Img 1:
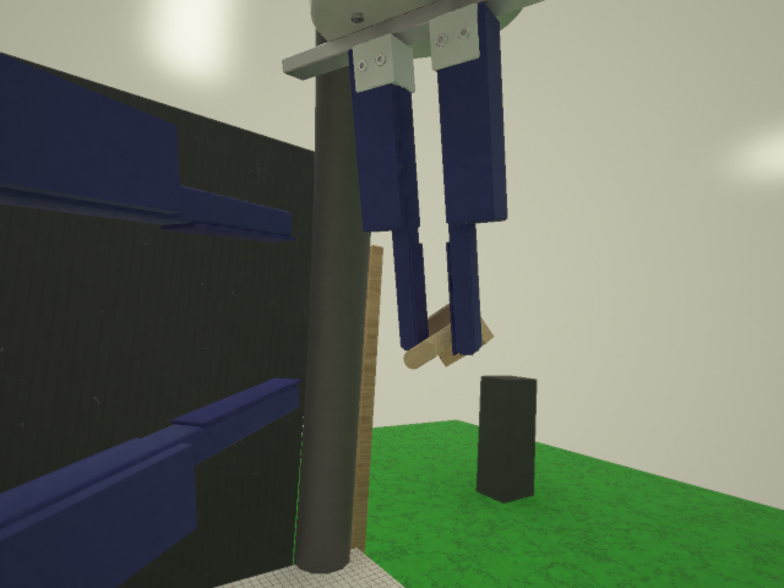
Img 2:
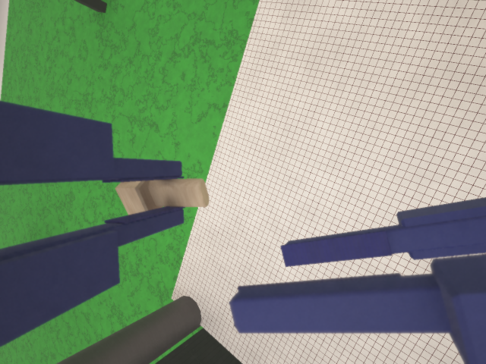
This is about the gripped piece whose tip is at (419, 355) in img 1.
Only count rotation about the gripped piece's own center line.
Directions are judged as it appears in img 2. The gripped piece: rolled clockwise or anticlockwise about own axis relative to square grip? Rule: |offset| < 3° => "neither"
anticlockwise
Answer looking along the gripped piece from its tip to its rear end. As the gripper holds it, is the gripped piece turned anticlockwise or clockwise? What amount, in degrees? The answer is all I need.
32° anticlockwise
